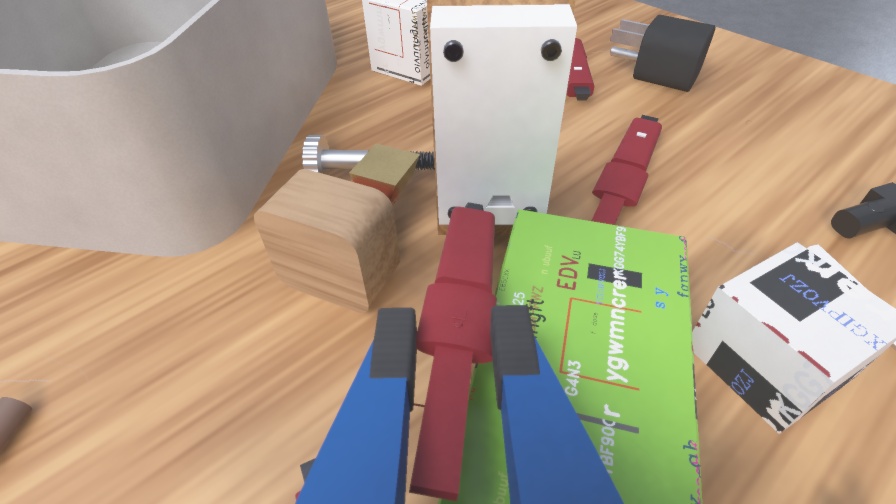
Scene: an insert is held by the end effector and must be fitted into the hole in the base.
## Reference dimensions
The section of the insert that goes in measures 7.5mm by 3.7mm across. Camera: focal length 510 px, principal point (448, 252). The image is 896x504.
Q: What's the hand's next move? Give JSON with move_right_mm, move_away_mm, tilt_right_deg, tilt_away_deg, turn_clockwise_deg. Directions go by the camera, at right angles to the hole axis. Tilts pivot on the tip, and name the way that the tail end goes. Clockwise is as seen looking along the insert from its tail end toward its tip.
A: {"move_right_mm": 8.4, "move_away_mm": 0.5, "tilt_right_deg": 4, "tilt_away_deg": 11, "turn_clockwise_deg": -8}
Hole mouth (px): (501, 201)
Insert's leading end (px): (474, 208)
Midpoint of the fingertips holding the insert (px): (453, 323)
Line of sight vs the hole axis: 41°
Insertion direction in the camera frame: [0.02, -0.73, 0.69]
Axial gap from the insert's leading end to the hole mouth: 3.0 mm
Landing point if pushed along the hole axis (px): (474, 201)
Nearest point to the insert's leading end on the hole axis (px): (501, 207)
